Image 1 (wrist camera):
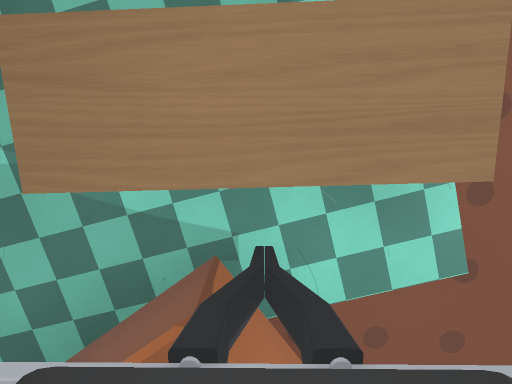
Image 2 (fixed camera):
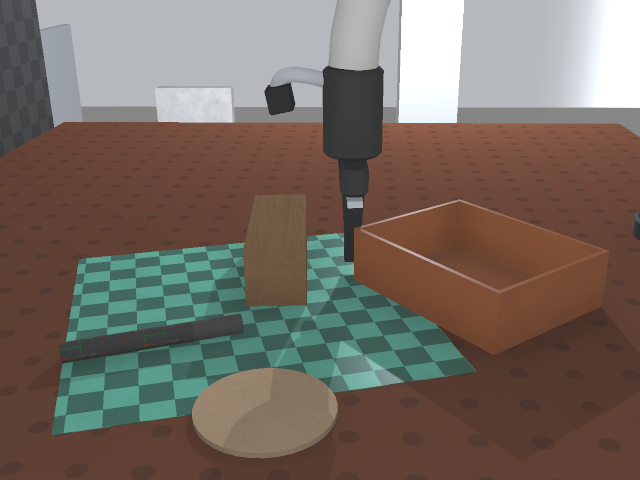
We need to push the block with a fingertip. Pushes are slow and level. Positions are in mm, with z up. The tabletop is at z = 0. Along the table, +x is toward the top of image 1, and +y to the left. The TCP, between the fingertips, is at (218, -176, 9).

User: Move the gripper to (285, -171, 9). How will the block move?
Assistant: It slides along with almost no turn.

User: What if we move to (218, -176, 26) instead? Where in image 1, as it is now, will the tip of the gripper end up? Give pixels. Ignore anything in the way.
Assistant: (264, 275)

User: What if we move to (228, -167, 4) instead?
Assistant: (246, 238)

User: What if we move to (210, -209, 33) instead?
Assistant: (343, 304)

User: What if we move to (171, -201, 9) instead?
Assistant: (312, 349)
